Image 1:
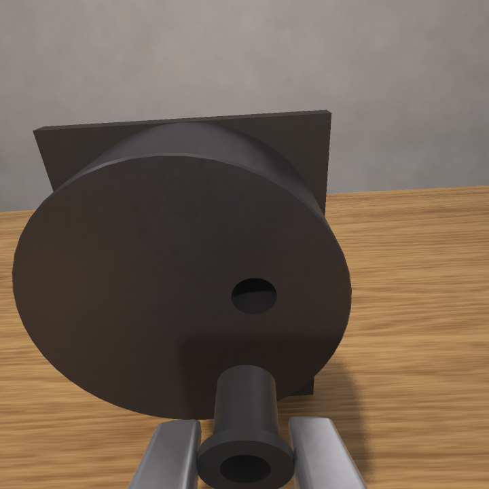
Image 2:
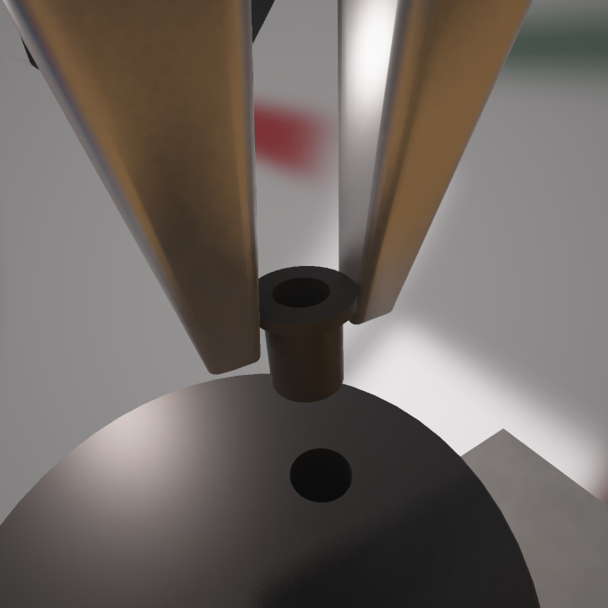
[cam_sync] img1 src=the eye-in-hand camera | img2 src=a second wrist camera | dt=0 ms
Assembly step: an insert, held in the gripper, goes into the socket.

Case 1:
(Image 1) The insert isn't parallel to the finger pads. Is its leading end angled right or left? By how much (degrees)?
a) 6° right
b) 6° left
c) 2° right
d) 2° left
c
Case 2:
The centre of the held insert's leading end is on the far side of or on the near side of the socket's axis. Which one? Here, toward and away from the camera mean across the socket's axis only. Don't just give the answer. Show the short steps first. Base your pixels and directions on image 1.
Image 1: leading end at (246, 385), socket at (254, 296)
Image 2: leading end at (307, 375), socket at (321, 473)
Let g be the gap along the axis, d the offset away from image 1's camera, and s the offset to the right in image 1
s ≈ -2.9 mm
In image 1 it looks 17.9 mm out along the axis: 0.62 g + 0.78 d + 0.02 s = 17.9
In image 2 it looks 14.9 mm out along the axis: 0.6 g - 0.68 d + 0.43 s = 14.9
Solving: g = 27.9 mm, d = 0.9 mm
Answer: far side
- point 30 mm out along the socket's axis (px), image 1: (260, 390)
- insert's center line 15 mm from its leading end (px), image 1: (245, 461)
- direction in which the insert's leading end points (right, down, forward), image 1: [0.02, -0.48, 0.88]
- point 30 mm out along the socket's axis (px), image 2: (319, 357)
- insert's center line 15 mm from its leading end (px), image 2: (301, 299)
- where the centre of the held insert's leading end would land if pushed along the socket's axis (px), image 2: (311, 483)
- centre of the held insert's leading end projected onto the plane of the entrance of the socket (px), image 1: (243, 299)
